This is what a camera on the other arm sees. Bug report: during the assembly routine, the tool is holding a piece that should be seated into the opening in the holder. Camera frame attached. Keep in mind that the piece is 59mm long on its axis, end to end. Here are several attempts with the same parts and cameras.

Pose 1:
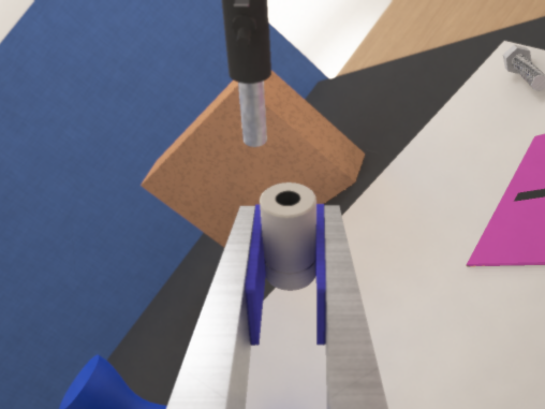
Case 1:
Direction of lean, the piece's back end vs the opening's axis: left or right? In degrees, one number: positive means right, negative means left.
0
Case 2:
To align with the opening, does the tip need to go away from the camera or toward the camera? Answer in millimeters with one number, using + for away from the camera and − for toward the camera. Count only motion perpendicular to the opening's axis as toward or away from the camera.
-6
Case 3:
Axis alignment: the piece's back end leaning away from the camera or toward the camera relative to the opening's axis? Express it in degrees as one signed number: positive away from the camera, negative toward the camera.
-2
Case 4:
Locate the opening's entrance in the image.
(287,198)

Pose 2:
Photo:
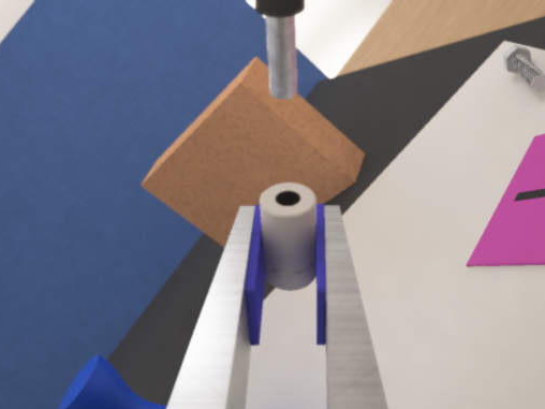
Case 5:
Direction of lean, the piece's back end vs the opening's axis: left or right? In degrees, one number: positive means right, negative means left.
0
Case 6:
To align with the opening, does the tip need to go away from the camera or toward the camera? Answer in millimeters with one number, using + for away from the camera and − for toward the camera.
5
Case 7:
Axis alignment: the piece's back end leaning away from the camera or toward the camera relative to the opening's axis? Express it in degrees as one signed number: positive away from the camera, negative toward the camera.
0
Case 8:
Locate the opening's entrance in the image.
(287,198)

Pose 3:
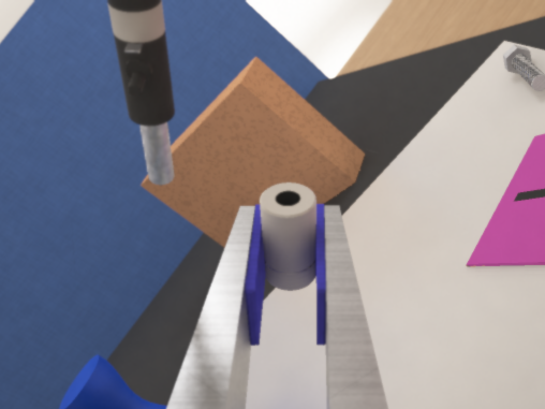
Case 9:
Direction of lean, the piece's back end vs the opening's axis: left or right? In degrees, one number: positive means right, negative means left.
3
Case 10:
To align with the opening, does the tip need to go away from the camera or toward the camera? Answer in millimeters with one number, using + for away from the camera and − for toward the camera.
1
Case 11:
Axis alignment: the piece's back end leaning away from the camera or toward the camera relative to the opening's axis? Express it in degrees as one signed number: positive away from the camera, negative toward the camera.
-6
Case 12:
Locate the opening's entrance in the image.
(287,198)
